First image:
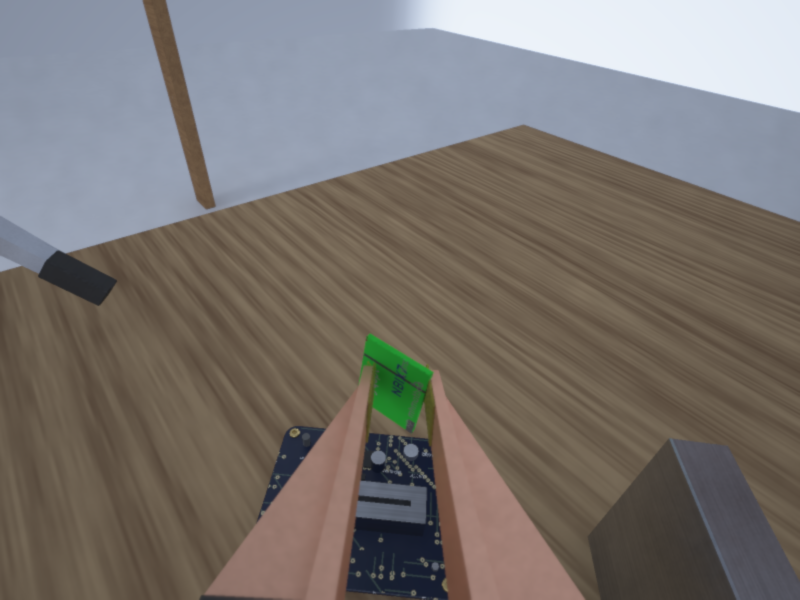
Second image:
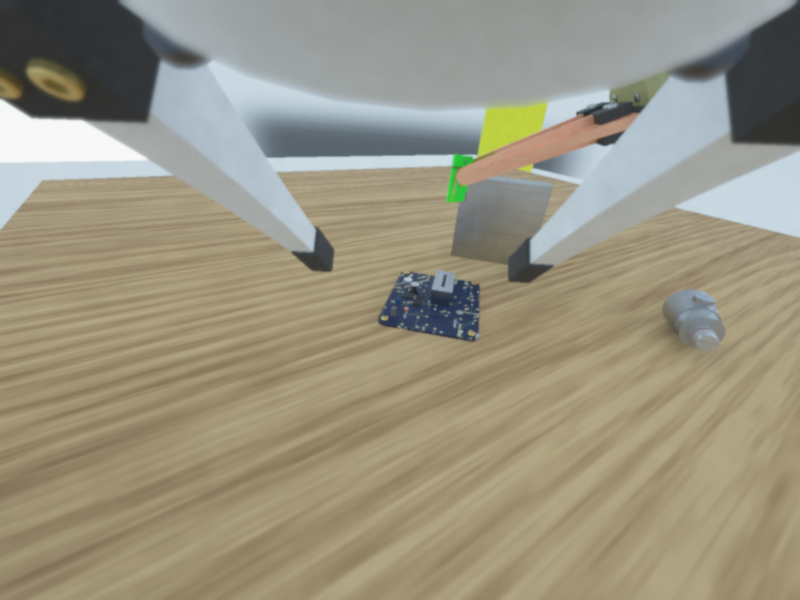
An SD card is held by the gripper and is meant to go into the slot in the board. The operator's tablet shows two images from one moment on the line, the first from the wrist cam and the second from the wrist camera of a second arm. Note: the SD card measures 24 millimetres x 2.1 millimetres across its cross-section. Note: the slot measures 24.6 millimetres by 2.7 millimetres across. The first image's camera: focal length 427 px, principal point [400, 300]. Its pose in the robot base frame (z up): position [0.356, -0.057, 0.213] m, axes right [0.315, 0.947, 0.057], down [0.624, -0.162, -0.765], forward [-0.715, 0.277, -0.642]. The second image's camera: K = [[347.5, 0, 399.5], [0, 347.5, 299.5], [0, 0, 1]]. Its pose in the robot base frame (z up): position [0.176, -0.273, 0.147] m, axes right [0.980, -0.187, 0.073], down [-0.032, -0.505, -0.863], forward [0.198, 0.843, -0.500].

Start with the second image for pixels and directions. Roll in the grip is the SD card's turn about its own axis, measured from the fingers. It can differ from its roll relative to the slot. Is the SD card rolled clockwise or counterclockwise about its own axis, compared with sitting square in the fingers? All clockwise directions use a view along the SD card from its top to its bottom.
Clockwise

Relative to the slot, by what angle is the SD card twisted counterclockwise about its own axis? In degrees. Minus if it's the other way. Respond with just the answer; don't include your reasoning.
-29

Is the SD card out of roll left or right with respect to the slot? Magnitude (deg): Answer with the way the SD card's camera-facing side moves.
Left, 29°

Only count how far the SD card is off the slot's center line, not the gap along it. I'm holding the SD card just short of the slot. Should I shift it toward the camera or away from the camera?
I should shift it away from the camera.

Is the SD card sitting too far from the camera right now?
No

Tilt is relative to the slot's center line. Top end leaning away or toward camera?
away

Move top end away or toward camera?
toward
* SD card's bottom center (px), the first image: [384, 413]
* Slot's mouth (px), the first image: [384, 500]
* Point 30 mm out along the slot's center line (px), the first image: [386, 467]
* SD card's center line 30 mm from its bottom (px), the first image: [398, 357]
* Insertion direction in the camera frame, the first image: [-0.06, 0.76, 0.64]
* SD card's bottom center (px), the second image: [456, 201]
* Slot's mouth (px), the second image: [444, 280]
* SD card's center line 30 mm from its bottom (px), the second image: [463, 158]
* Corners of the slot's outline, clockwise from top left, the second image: [443, 274], [447, 274], [444, 287], [441, 286]
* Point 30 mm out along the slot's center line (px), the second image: [449, 247]
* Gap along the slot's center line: 67.1 mm
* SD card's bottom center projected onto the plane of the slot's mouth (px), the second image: [443, 281]
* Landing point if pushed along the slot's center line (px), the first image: [379, 500]
